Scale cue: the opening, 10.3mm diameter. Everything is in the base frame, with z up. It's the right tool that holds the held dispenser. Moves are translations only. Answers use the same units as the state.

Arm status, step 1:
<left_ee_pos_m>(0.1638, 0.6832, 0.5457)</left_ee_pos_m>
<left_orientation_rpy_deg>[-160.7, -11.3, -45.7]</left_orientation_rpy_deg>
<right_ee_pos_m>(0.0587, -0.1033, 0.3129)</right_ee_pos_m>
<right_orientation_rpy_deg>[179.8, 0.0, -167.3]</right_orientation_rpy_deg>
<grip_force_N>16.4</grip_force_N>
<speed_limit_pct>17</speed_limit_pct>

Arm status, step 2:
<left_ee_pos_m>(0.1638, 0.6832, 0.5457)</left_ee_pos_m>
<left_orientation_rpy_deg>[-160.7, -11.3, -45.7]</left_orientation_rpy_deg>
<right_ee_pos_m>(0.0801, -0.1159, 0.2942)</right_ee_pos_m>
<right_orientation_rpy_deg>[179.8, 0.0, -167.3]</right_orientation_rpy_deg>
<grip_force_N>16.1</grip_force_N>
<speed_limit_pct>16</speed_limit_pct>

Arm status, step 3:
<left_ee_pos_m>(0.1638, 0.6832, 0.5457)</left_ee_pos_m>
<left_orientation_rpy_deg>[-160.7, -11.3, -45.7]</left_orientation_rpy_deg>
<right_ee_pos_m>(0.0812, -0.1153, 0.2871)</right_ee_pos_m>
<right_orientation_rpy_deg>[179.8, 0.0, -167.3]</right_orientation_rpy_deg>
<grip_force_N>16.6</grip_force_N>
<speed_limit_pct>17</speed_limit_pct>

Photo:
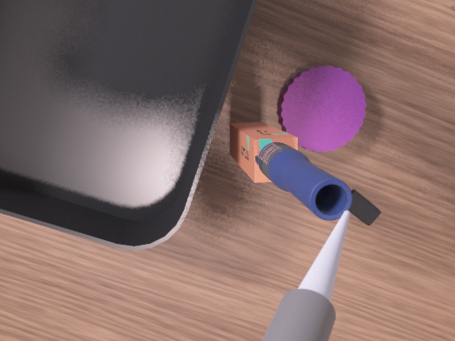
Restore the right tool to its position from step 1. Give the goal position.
(0.0587, -0.1033, 0.3129)
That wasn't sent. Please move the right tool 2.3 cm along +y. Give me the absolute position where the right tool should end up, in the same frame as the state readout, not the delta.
(0.0812, -0.0923, 0.2871)
